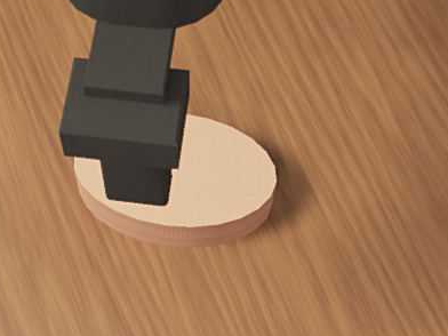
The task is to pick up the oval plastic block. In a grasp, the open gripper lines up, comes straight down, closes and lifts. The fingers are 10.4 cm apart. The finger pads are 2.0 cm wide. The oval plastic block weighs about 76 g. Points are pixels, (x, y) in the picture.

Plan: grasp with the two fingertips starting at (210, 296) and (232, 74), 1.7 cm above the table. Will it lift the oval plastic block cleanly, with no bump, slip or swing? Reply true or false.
true
